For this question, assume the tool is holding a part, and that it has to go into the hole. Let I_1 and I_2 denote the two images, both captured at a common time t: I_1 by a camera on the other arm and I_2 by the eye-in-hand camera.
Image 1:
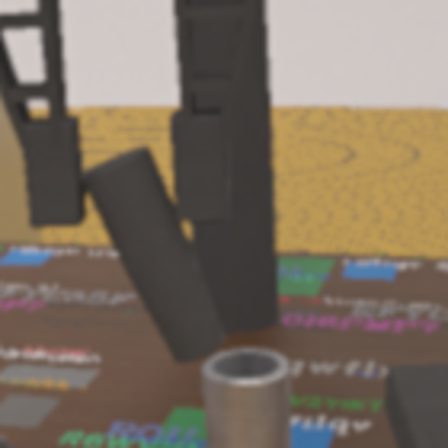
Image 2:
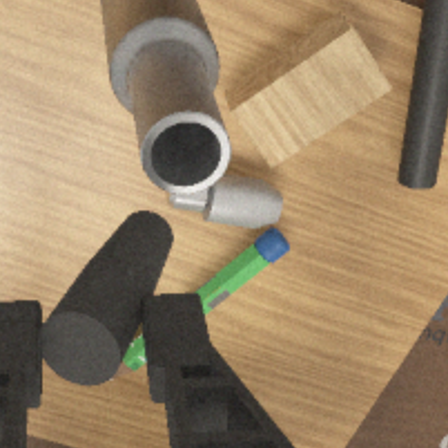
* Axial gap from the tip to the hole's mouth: 9.5 mm
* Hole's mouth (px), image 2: [186, 154]

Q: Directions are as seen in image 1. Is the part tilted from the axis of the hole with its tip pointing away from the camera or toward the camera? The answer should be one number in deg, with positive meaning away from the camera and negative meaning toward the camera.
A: -3

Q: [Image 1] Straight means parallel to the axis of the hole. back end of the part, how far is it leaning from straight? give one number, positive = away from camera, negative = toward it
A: +3°

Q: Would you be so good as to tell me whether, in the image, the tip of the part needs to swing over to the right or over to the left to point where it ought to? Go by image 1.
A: It needs to swing 20° over to the left.
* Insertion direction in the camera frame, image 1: [0.07, 0.94, 0.34]
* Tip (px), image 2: [147, 234]
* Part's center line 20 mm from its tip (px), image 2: [118, 282]
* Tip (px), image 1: [199, 349]
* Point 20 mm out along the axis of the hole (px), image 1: [242, 279]
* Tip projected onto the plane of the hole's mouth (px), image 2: [144, 213]
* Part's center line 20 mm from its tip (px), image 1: [161, 264]

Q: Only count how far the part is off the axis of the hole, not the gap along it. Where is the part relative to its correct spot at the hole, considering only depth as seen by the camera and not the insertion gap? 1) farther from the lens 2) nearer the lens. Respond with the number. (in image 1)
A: 2
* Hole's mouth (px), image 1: [246, 365]
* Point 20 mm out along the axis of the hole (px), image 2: [197, 198]
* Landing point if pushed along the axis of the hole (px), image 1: [202, 391]

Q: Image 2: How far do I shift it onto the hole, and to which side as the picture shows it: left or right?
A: 11.3 mm to the right

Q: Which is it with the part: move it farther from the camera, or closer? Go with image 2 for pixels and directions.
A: Move it closer to the camera, 11.8 mm.

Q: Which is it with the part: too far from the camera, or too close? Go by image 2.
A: Too far from the camera, 11.8 mm.
